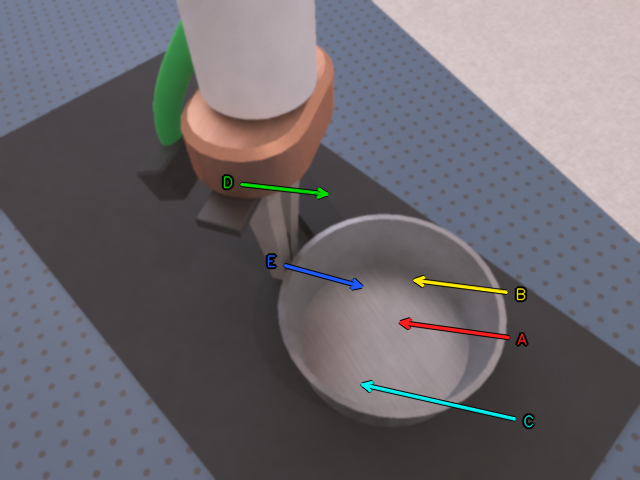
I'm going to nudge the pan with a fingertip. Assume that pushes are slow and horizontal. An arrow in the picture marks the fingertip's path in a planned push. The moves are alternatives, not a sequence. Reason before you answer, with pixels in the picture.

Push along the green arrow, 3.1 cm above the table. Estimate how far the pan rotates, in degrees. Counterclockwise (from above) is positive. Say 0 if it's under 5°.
Center of mass: (376, 311)
Path: (241, 184) to (326, 193)
Looking along the push, its line passes 7.4 cm left of the center of mass.
Pushing on the left turns it clockwise.
Answer: -21

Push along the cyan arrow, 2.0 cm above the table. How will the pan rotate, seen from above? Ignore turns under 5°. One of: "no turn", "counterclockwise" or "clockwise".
Center of mass: (376, 311)
Path: (514, 418) to (363, 384)
Looking along the push, its line passes 4.7 cm left of the center of mass.
Pushing on the left turns it clockwise.
Answer: clockwise

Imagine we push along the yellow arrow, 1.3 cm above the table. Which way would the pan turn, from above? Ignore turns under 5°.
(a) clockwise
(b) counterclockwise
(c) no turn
Center of mass: (376, 311)
Path: (506, 292) to (415, 280)
Looking along the push, its line passes 2.7 cm right of the center of mass.
Pushing on the right turns it counterclockwise.
Answer: b
